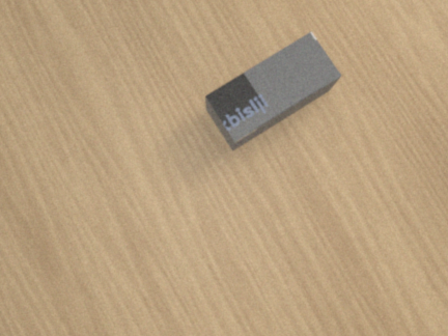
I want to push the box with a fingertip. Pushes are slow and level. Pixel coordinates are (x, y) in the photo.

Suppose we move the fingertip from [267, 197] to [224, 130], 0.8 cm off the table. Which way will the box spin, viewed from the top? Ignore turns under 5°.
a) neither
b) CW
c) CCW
b
